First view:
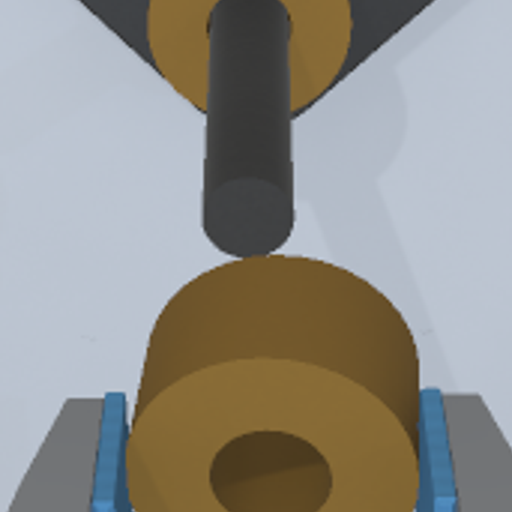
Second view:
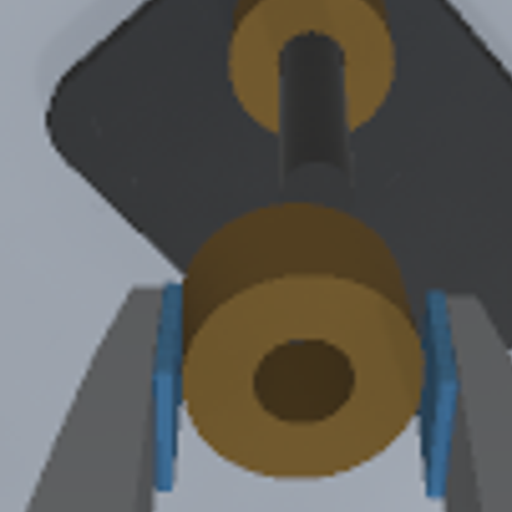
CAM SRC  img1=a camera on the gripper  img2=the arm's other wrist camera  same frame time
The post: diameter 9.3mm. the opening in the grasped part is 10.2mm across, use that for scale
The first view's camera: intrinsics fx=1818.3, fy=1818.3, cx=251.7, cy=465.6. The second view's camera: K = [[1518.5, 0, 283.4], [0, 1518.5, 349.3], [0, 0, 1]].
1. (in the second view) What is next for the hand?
Swing the grasped part's rear end 4.2 degrees left, pivoting on its leading end. Shift the grasped part 3.2 mm right. Then guide it straight on.
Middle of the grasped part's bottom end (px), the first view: (282, 370)
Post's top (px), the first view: (248, 218)
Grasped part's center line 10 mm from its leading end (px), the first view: (275, 438)
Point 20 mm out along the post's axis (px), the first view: (247, 330)
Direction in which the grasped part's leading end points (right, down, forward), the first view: [0.08, -0.62, 0.78]
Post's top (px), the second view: (317, 196)
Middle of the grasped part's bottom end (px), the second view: (292, 303)
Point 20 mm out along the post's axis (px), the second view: (320, 275)
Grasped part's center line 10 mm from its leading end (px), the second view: (299, 352)
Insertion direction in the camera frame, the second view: [0.00, -0.53, 0.85]
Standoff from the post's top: 26.3 mm
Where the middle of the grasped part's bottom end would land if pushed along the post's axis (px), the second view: (291, 196)
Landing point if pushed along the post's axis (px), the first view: (279, 218)

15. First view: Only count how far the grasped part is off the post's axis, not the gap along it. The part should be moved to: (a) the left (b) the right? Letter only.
a

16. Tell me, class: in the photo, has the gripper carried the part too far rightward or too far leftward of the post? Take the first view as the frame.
It has carried it too far rightward.
